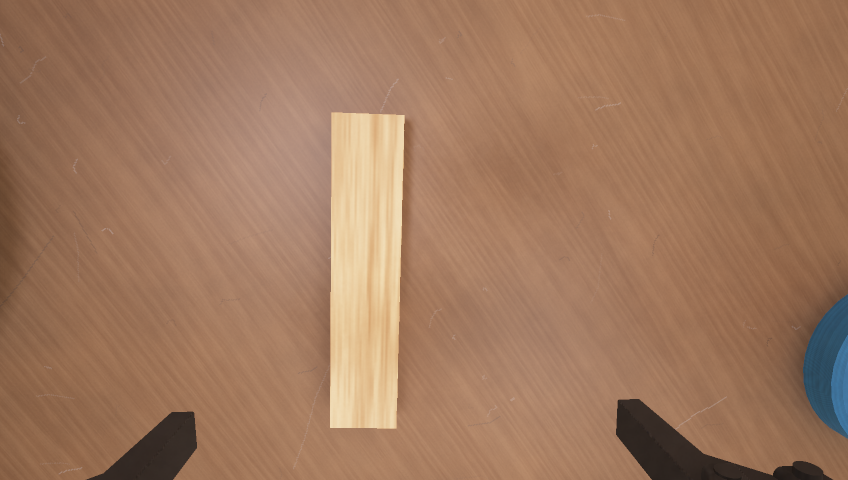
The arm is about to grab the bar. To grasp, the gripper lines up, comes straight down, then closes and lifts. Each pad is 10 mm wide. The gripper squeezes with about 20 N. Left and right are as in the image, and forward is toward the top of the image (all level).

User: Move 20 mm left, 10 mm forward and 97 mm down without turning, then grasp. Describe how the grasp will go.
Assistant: The fingers miss it, and close on air.

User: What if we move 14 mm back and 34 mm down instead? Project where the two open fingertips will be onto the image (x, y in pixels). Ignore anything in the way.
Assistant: (243, 416) and (570, 407)

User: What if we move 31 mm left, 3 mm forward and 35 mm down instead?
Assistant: (140, 364) and (475, 356)

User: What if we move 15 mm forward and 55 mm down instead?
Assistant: (258, 307) and (554, 301)

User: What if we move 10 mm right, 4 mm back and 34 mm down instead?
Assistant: (273, 385) and (601, 376)
